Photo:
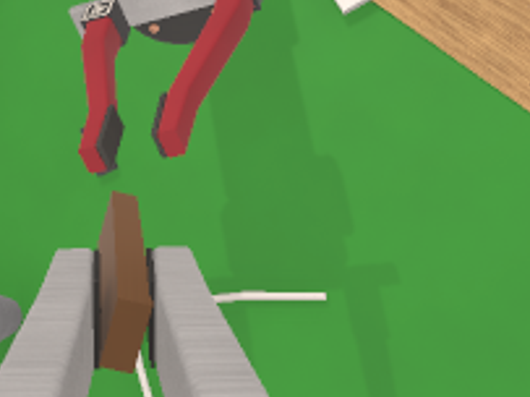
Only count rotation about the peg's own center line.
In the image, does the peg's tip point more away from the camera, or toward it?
away
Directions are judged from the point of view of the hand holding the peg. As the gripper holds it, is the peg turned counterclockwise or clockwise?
clockwise
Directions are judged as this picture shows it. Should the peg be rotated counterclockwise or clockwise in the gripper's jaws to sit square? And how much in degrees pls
15° counterclockwise
